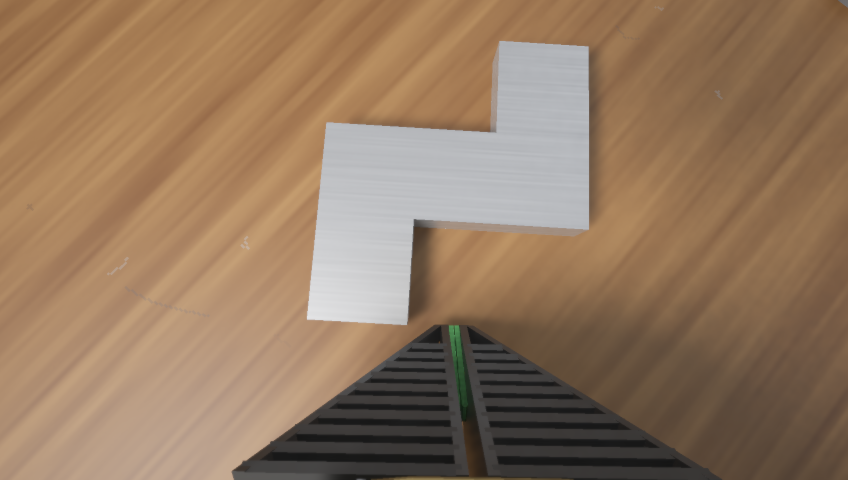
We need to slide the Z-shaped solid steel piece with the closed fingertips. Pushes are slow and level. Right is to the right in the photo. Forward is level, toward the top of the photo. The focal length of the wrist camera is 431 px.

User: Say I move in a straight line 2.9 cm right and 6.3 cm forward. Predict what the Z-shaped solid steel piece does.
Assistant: It slides, and turns counterclockwise by about 35° (seen from above).

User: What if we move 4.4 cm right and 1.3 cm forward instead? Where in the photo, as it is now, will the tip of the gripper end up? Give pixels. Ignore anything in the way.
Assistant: (610, 282)

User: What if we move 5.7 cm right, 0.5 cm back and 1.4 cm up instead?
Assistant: (694, 356)
